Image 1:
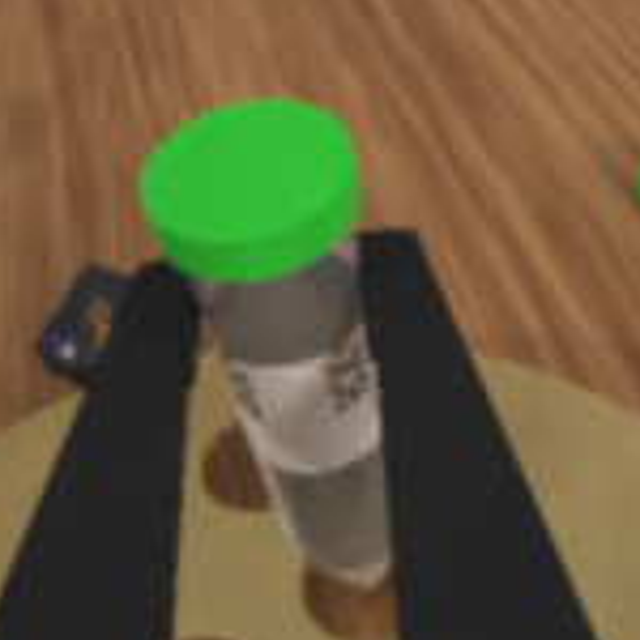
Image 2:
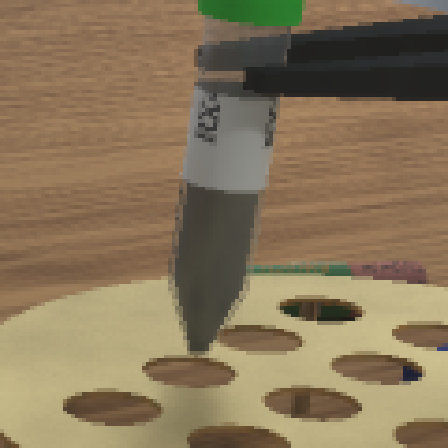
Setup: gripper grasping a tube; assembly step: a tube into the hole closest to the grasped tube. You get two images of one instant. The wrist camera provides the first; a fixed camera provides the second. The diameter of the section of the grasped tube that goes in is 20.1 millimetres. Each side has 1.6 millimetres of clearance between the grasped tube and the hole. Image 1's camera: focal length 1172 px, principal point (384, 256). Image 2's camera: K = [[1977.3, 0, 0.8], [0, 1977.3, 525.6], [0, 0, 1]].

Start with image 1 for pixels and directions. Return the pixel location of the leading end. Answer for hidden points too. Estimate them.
(367, 574)
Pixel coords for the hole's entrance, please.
(368, 579)
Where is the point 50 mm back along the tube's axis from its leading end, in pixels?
(309, 381)
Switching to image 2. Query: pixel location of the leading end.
(197, 353)
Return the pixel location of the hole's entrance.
(189, 371)
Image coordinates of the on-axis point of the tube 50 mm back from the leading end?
(228, 153)
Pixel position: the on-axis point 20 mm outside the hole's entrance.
(195, 293)
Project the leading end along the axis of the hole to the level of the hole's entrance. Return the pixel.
(196, 370)
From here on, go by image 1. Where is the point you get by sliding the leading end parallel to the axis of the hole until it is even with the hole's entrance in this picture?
(370, 589)
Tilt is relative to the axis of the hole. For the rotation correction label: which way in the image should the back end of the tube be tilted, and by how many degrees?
Right, 2°
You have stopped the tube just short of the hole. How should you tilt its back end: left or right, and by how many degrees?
Right, 2°
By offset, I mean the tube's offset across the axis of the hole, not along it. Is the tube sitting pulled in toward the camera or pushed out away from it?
Pulled in toward the camera, 2 mm.
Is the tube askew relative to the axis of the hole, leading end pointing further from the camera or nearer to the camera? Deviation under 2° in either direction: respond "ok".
further
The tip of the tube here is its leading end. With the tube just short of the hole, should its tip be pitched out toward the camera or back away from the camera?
Out toward the camera
